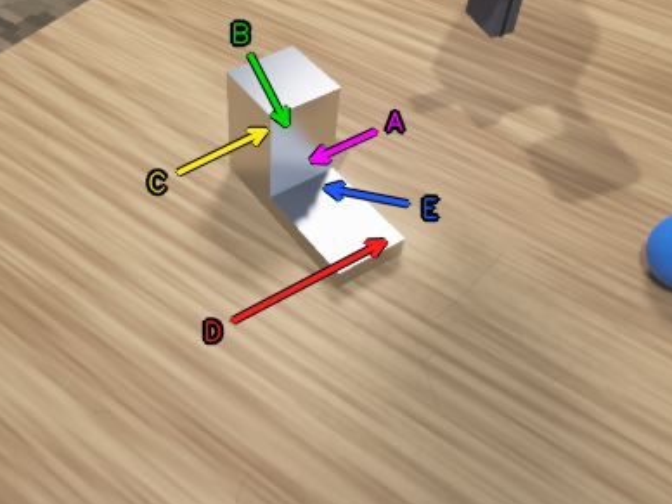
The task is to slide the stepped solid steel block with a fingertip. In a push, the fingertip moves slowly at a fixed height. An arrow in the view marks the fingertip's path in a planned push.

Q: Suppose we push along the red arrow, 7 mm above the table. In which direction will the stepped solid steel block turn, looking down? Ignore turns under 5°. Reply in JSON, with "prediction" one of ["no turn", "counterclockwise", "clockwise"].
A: {"prediction": "counterclockwise"}

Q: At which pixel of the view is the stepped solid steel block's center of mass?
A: [292, 150]
